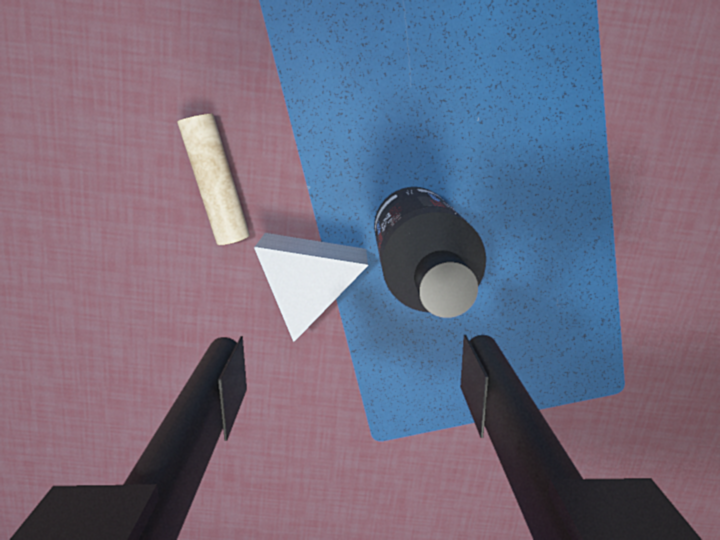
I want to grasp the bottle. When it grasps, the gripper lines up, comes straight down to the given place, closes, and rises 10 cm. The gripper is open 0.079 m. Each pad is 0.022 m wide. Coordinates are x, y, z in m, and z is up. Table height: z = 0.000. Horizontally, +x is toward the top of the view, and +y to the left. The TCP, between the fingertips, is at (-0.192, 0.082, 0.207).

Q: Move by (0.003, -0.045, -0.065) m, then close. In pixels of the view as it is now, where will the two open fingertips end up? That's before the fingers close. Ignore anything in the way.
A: (364, 292) and (525, 291)

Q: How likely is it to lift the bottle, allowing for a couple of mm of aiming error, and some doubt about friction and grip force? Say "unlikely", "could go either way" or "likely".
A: likely

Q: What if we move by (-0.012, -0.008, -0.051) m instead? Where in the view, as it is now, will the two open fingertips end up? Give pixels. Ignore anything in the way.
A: (286, 333) and (454, 331)

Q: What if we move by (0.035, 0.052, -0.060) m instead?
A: (153, 233) and (326, 232)

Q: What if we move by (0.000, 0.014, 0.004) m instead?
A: (202, 368) and (424, 366)

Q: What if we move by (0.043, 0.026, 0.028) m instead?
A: (119, 273) and (399, 271)

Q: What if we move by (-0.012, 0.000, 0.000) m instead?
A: (247, 391) and (459, 389)

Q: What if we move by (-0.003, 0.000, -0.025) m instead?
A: (258, 341) and (448, 340)

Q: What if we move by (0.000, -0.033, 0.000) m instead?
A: (337, 362) and (552, 360)

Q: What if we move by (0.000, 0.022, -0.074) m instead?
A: (231, 293) and (387, 292)
